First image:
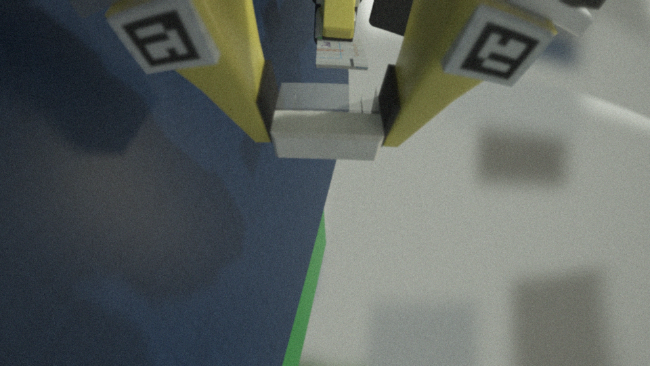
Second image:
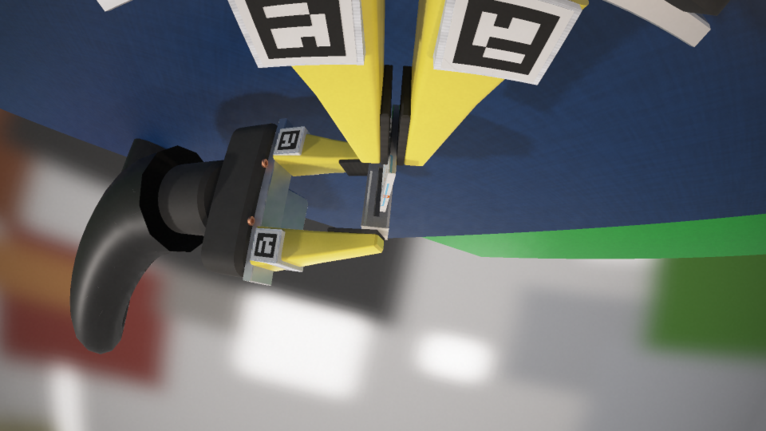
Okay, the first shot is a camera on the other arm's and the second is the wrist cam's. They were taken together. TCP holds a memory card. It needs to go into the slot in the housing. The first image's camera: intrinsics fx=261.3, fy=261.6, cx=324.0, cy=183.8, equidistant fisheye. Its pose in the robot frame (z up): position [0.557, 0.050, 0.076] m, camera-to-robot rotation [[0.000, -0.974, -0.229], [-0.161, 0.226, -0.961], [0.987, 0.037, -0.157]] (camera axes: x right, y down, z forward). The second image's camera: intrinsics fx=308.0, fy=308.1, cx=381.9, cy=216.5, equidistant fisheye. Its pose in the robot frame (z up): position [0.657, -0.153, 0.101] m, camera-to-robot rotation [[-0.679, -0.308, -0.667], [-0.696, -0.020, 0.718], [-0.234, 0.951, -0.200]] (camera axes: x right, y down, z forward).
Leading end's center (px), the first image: [342, 67]
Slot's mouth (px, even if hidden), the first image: [328, 96]
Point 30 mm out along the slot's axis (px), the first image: [329, 56]
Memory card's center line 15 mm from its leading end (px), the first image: [340, 52]
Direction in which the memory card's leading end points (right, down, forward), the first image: [0.00, 0.82, -0.57]
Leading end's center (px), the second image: [384, 182]
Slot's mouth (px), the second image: [379, 191]
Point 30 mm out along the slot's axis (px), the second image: [379, 161]
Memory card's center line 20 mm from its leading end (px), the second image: [390, 156]
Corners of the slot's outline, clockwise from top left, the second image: [378, 166], [384, 167], [379, 216], [373, 216]
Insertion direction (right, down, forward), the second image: [-0.01, 0.28, 0.96]
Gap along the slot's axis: 25.2 mm
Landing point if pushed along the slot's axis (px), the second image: [383, 203]
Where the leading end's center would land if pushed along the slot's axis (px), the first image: [343, 102]

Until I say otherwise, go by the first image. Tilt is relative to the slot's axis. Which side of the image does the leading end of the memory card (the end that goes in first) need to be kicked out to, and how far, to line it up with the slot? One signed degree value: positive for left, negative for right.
2°

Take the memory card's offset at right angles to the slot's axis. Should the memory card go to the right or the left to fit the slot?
It should go to the left.

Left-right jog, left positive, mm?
5.8 mm

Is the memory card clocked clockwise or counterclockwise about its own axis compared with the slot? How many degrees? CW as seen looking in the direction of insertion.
1° counterclockwise

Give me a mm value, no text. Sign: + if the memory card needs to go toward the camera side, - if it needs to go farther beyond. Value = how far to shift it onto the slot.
3.0

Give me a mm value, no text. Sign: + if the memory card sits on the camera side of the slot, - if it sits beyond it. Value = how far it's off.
-3.0

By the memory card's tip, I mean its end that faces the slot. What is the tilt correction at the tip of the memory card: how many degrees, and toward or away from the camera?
4° away from the camera

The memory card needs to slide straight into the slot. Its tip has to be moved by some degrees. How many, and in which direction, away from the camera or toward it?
4 degrees, away from the camera.
